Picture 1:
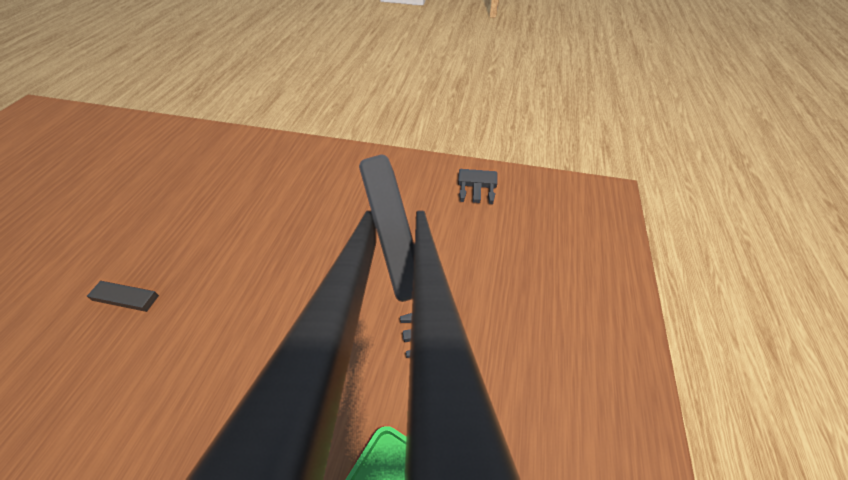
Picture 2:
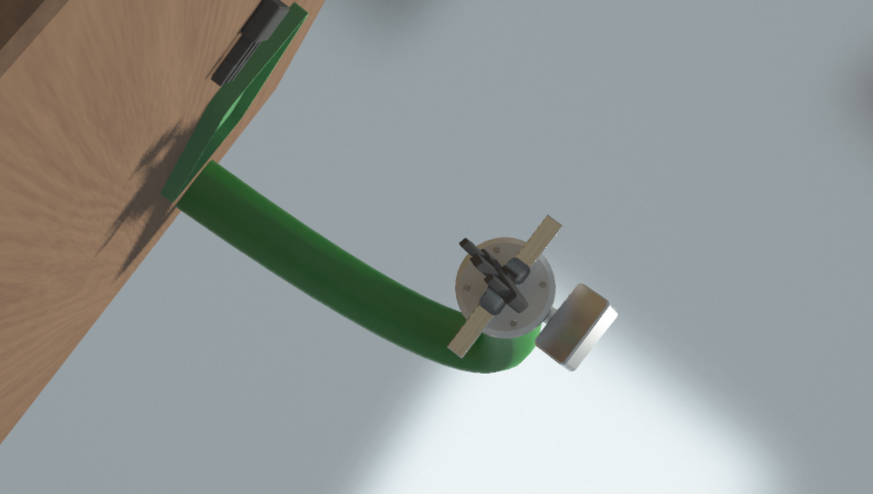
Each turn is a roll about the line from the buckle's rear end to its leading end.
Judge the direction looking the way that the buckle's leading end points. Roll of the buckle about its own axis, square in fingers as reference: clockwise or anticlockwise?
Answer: anticlockwise
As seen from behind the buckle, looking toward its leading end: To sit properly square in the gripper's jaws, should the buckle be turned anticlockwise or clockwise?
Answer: clockwise
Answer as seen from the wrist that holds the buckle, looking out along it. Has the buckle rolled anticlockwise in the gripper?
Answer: yes
